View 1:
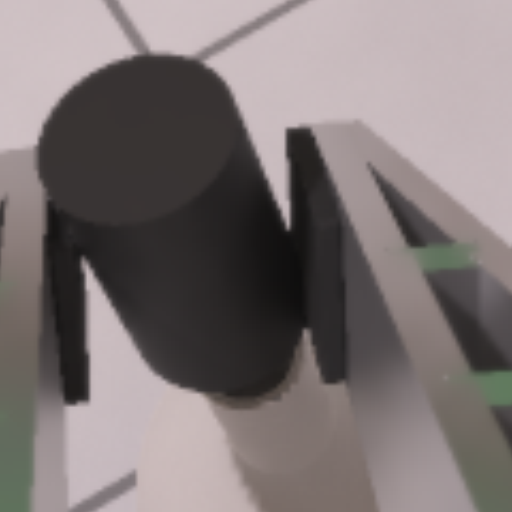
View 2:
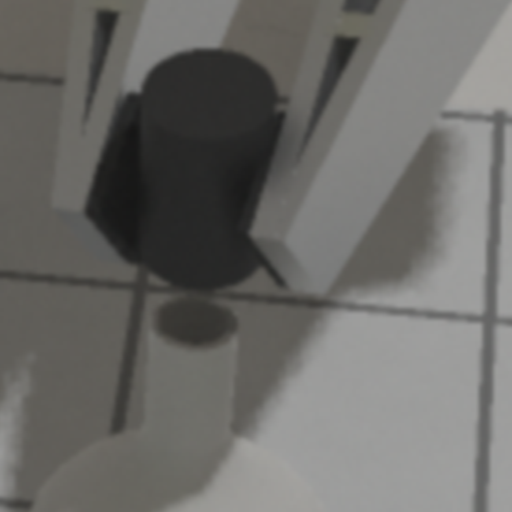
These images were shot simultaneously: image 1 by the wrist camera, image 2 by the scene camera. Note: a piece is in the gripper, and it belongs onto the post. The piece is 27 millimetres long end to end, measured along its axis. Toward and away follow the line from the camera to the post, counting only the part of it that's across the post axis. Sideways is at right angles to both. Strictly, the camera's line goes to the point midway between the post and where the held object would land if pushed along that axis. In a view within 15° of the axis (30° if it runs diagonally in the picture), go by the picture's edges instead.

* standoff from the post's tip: 12 mm
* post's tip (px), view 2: [194, 321]
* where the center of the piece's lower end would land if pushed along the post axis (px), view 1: [247, 360]
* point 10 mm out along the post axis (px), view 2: [198, 262]
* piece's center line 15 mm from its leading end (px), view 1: [176, 218]
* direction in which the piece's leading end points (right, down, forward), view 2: [0.05, 0.68, 0.73]
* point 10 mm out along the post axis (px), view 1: [224, 309]
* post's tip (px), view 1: [246, 351]
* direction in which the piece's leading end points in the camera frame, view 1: [0.33, 0.68, 0.66]
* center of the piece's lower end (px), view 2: [202, 245]
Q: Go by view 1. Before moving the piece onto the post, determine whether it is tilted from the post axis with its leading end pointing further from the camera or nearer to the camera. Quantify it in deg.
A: 7 deg nearer
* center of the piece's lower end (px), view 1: [221, 309]
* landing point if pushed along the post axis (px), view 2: [197, 318]
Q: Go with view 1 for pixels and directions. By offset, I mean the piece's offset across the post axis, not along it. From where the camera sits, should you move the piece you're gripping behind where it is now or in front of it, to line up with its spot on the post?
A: Behind
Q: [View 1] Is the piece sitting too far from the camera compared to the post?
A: No
